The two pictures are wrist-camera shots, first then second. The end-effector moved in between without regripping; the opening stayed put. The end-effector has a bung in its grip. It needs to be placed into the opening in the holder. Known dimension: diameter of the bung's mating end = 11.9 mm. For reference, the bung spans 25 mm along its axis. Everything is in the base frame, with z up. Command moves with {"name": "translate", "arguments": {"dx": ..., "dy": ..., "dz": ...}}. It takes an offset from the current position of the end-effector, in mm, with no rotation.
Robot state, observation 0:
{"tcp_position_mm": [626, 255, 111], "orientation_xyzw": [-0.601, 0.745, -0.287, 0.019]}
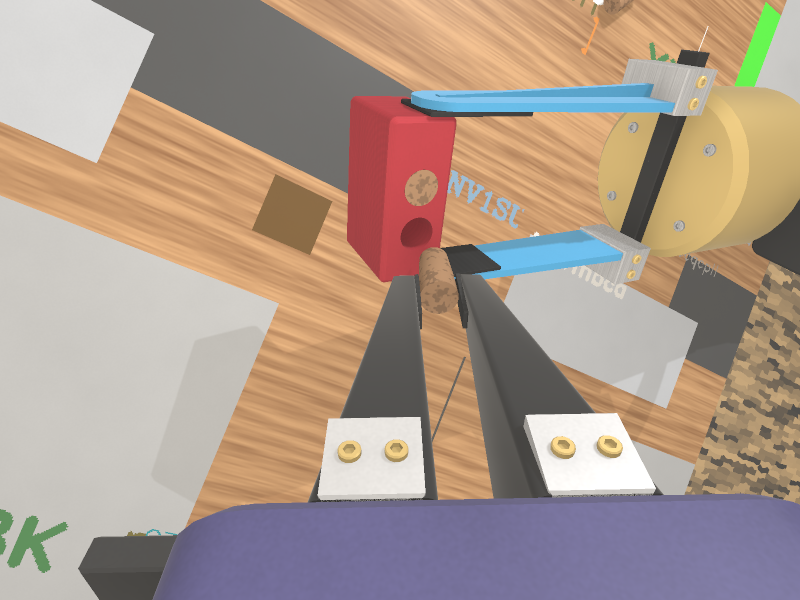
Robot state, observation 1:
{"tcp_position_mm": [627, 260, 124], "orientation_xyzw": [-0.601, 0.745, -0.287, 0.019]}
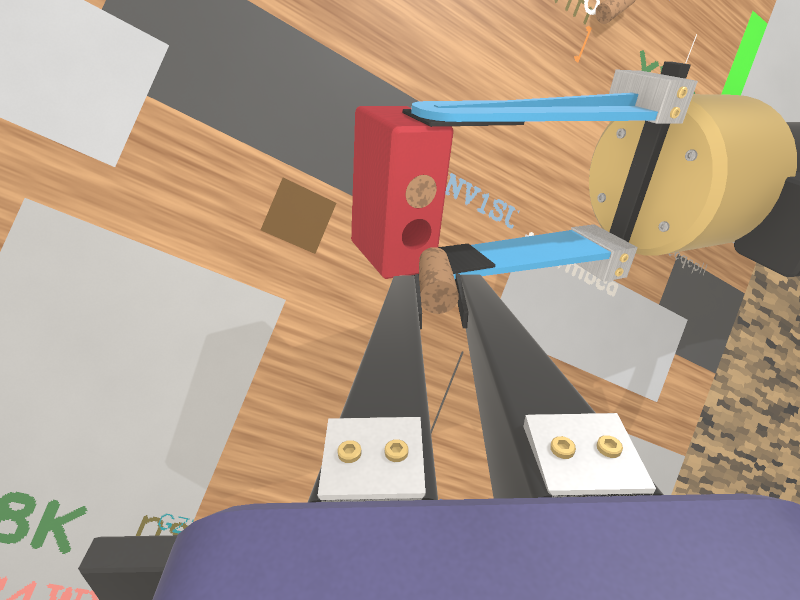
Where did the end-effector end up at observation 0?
[626, 255, 111]

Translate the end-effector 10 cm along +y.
{"name": "translate", "arguments": {"dx": 0, "dy": 100, "dz": 0}}

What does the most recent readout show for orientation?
[-0.601, 0.745, -0.287, 0.019]
